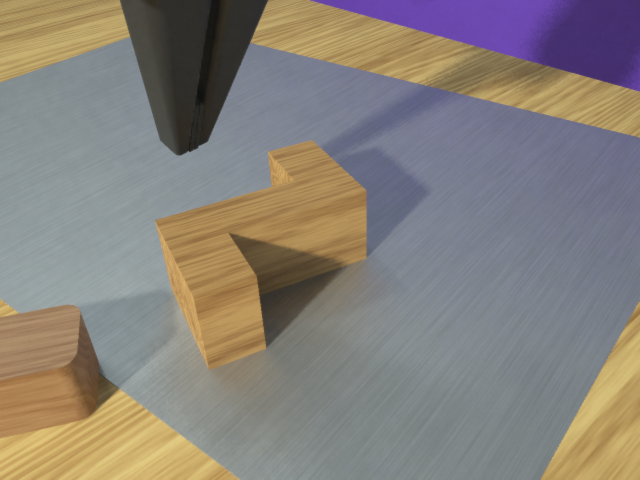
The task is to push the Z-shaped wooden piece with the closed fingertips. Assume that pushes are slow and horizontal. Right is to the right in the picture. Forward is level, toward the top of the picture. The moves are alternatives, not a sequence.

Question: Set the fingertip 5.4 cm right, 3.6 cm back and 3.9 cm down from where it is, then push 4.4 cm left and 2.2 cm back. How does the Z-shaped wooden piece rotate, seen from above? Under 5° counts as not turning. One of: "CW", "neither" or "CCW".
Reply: CW

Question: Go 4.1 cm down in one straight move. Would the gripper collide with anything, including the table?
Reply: Yes.

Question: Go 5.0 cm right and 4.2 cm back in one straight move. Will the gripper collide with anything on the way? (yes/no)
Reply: no

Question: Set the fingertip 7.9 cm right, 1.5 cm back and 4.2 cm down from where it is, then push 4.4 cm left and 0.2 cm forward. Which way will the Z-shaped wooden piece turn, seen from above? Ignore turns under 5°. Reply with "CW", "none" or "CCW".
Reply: CCW

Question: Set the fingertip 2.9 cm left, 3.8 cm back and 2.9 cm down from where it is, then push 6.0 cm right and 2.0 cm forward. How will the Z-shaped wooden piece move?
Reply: It slides, and turns counterclockwise by about 20° (seen from above).

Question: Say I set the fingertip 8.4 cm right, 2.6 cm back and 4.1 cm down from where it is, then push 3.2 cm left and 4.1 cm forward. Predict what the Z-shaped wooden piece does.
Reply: It slides, and turns counterclockwise by about 25° (seen from above).
